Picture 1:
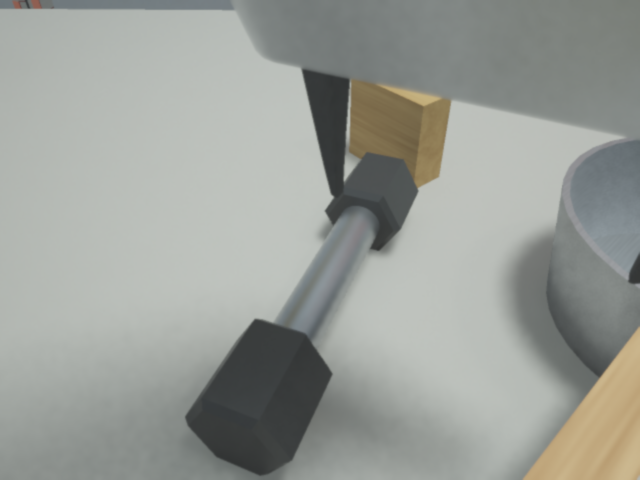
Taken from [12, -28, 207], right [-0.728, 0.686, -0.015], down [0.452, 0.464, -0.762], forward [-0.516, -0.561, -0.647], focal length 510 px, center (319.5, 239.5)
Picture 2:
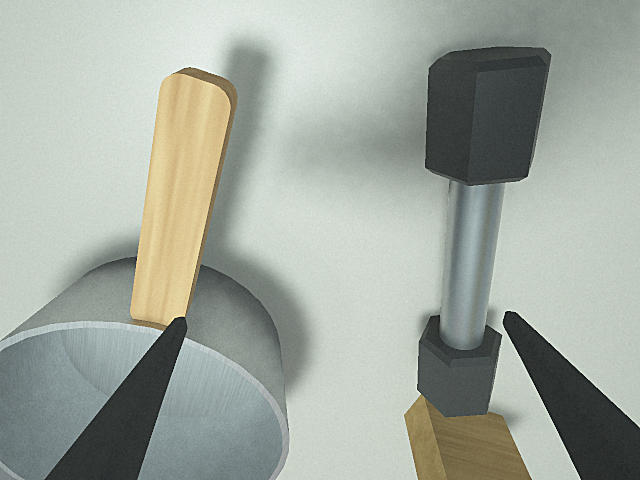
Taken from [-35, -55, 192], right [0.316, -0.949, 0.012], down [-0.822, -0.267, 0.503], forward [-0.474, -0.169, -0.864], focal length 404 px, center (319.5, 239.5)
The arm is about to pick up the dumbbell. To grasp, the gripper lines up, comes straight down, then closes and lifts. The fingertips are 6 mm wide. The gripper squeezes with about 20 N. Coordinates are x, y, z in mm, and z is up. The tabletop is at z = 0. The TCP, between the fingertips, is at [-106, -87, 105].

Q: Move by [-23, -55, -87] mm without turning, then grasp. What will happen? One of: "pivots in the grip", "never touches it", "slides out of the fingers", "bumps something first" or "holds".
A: holds

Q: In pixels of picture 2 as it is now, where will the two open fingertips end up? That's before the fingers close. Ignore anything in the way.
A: [331, 264] and [504, 261]

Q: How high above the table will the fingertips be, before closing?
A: 17 mm
